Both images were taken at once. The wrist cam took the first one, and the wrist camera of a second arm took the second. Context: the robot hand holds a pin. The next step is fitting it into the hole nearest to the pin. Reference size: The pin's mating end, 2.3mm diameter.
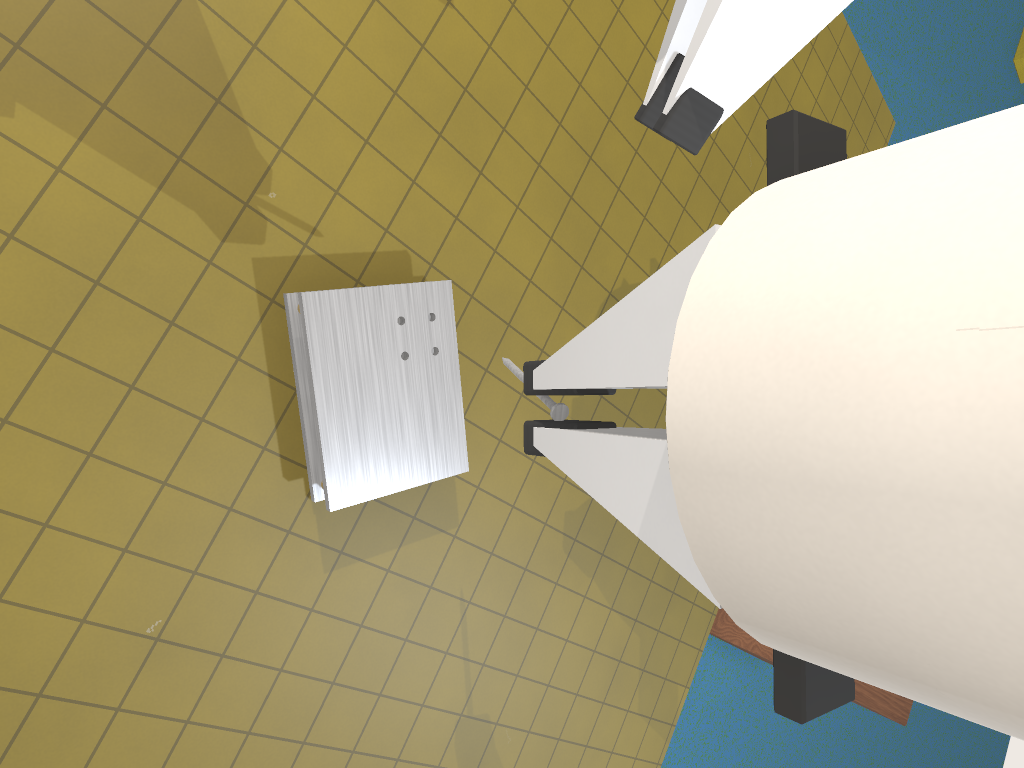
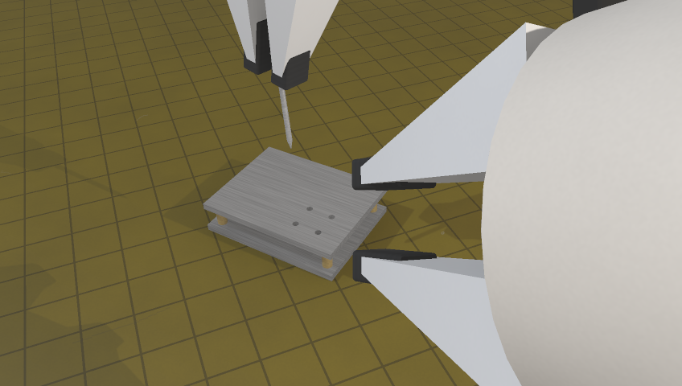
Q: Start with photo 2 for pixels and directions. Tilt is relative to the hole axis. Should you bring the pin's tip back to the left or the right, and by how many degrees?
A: The left, 4°

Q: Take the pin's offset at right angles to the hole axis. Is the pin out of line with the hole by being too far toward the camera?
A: No

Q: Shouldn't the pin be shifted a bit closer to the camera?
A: Yes

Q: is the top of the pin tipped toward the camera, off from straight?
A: no

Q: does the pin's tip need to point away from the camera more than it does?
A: yes
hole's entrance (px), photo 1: (435, 351)
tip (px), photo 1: (502, 357)
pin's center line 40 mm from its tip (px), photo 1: (559, 412)
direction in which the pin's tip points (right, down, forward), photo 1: [-0.39, -0.39, 0.84]
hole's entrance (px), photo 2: (295, 223)
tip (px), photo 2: (290, 148)
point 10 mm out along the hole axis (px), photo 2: (294, 207)
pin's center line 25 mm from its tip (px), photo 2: (281, 89)
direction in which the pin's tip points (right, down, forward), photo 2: [0.12, 0.94, 0.32]
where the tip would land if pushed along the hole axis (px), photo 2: (297, 222)
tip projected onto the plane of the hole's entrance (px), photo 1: (432, 351)
